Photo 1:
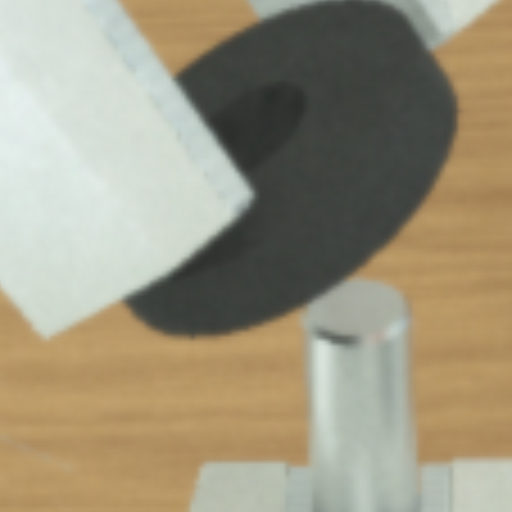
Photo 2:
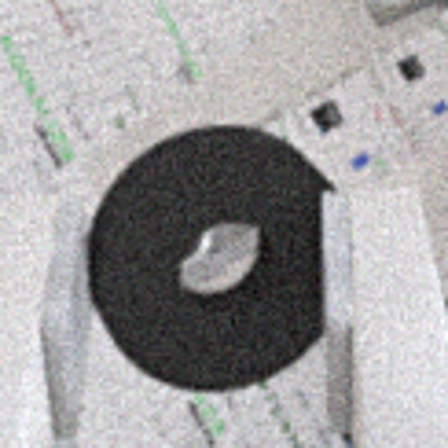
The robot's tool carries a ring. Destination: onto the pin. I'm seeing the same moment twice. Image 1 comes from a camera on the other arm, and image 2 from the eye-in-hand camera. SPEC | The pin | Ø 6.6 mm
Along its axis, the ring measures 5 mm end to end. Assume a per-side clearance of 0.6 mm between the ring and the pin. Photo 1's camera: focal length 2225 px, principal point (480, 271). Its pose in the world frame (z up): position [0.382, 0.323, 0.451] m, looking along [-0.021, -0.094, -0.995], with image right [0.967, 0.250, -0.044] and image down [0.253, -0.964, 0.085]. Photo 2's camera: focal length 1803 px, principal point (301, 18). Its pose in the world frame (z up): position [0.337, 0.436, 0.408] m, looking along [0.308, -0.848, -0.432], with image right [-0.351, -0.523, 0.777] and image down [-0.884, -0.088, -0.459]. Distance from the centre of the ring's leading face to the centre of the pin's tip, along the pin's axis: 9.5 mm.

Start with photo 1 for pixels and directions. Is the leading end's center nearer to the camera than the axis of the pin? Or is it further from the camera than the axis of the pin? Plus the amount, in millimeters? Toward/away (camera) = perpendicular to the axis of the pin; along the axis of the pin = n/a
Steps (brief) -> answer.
Leading end at (289, 193), pin at (356, 307)
Gap along the axis ≈ 9.5 mm
Pushed straight on, it lands at (299, 334)
Its miss has a component of 24.2 px nearer to the camera
Scale that way ≈ 9.94 px/mm
Offset = 24.2 / 9.94 = 2.4 mm
Answer: Nearer, 2.4 mm
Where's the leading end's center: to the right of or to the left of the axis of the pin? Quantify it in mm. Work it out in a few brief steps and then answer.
Leading end at (289, 193), pin at (356, 307)
Gap along the axis ≈ 9.5 mm
Pushed straight on, it lands at (299, 334)
Its miss has a component of 58.5 px to the left
Scale that way ≈ 17.44 px/mm
Offset = 58.5 / 17.44 = 3.4 mm
Answer: Left, 3.4 mm
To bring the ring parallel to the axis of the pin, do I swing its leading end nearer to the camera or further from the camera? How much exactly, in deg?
Nearer, 4°
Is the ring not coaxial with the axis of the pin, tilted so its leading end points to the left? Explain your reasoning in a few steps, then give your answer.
Leading end at (289, 193)
10 mm back along its center line: (188, 60)
If it were straight, that would be at (279, 29)
The difference has a component of 92.4 px to the left
At about 19.29 px/mm, that's 92.4 / 19.29 = 4.8 mm
Its tail end leans asin(4.8 / 10) = 29° that way, so its leading end points to the right
Answer: No
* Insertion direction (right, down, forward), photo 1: [0.01, 0.83, 0.55]
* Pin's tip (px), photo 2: (172, 230)
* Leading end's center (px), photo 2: (212, 247)
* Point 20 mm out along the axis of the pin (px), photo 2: (154, 232)
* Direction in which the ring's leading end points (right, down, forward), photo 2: [-0.33, -0.25, 0.91]
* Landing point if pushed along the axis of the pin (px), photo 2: (217, 246)
